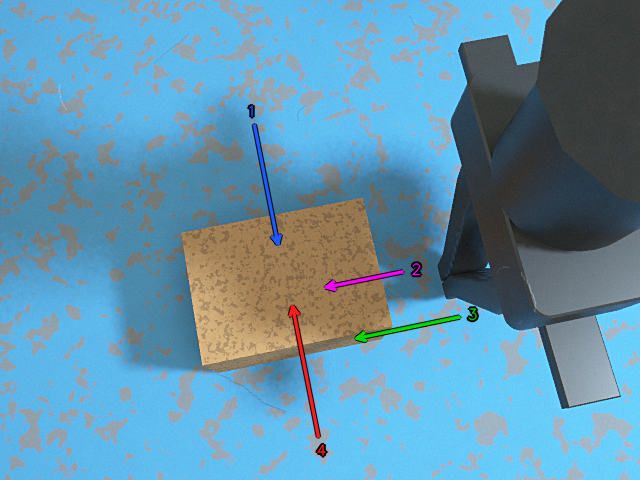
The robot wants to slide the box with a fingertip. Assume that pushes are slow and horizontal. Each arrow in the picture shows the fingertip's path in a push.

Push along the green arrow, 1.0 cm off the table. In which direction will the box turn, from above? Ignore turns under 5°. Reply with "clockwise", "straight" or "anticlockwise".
clockwise
